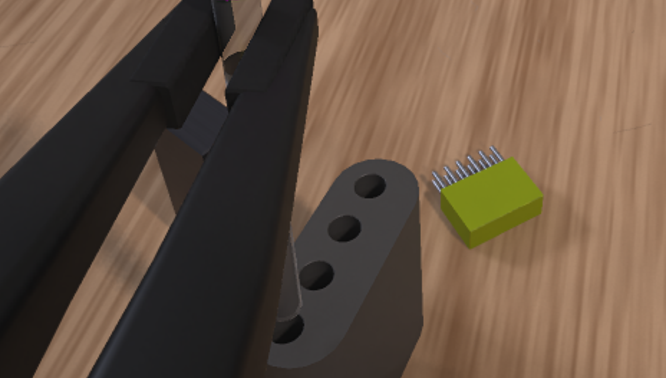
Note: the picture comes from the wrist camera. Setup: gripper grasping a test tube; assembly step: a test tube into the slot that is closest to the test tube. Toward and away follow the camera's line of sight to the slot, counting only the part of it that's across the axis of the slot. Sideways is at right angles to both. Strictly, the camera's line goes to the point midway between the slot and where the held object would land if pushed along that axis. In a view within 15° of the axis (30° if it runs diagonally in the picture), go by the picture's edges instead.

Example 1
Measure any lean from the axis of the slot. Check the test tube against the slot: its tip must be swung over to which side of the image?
Right
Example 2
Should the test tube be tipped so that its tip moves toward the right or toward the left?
Its tip should move toward the right.
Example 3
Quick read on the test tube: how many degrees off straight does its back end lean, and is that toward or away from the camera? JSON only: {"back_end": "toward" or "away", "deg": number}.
{"back_end": "away", "deg": 5}
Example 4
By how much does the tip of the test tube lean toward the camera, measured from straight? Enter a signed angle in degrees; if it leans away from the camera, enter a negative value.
5°
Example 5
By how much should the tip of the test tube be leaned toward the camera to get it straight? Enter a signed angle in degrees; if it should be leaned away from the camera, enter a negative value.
-5°
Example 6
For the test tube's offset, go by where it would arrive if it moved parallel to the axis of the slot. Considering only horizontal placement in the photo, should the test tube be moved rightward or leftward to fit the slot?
It should be moved leftward.
